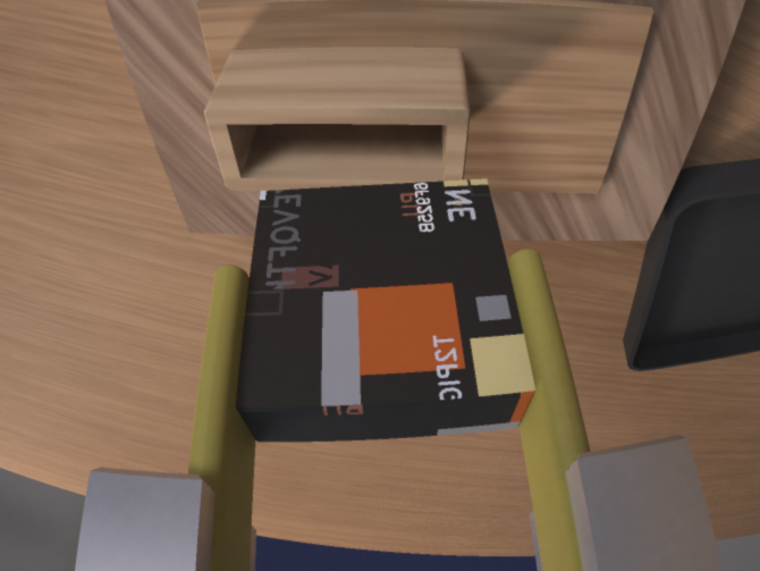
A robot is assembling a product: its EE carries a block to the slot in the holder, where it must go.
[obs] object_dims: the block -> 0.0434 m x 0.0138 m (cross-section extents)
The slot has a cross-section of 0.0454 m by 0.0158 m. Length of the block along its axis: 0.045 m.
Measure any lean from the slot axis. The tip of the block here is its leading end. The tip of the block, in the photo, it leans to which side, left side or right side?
left

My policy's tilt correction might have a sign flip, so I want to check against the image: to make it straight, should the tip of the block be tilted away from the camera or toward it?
The tip should be tilted toward the camera.

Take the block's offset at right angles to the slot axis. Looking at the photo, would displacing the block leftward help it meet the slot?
Yes

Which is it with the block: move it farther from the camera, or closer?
Move it closer to the camera, 2 mm.

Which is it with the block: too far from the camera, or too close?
Too far from the camera, 2 mm.

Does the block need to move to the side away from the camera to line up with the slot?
No
